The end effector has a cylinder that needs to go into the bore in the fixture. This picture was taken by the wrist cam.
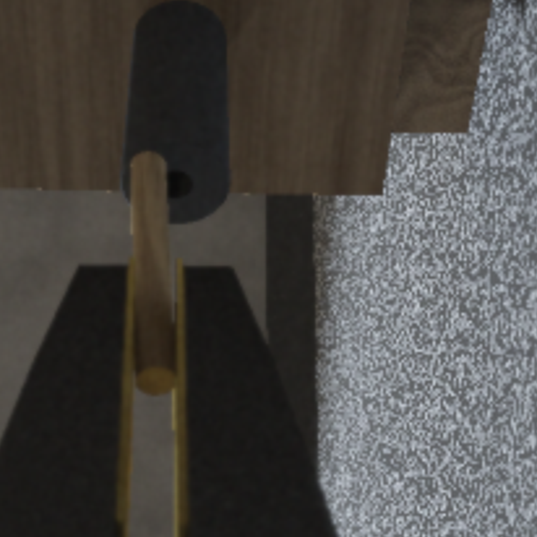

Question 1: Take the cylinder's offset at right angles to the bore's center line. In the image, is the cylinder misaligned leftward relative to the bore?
Yes
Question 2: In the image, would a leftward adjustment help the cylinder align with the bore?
No
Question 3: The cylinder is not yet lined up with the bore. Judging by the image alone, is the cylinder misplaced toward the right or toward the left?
Toward the left
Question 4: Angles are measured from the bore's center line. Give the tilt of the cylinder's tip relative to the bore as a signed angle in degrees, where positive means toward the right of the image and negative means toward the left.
-4°
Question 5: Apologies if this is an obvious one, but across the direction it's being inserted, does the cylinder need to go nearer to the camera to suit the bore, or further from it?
further
